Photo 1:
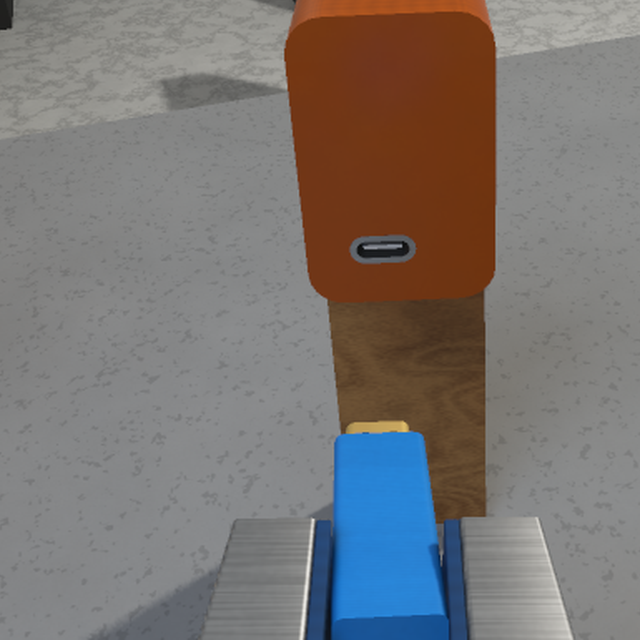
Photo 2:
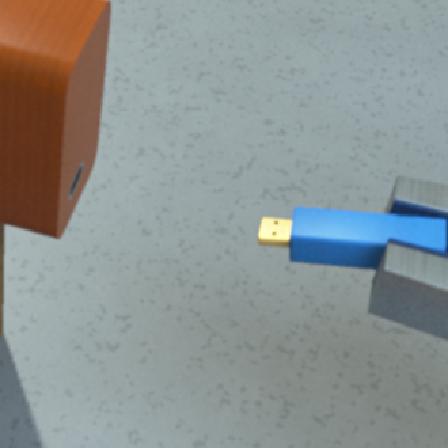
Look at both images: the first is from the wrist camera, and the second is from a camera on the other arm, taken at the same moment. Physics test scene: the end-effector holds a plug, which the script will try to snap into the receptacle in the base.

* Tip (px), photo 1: [377, 429]
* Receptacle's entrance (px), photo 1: [383, 249]
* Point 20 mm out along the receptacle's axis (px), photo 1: [381, 319]
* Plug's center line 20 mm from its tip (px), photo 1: [383, 523]
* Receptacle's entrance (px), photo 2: [75, 180]
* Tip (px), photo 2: [260, 231]
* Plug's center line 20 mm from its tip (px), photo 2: [351, 239]
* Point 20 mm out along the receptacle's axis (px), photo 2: [157, 202]
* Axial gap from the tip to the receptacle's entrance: 44.1 mm
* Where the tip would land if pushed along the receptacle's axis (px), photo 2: [75, 181]
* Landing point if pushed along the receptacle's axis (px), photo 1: [381, 249]

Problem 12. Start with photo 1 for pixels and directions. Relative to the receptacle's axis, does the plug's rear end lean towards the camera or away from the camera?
Towards

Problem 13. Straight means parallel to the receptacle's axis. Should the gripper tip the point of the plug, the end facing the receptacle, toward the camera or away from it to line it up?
Toward the camera

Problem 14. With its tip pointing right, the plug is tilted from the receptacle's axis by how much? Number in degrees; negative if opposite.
-2.4

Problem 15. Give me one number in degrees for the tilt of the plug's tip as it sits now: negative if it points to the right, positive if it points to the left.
+2.4°

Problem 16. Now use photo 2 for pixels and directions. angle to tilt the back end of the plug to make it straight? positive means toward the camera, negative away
-5.7°

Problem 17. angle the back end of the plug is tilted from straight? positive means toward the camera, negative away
+5.7°
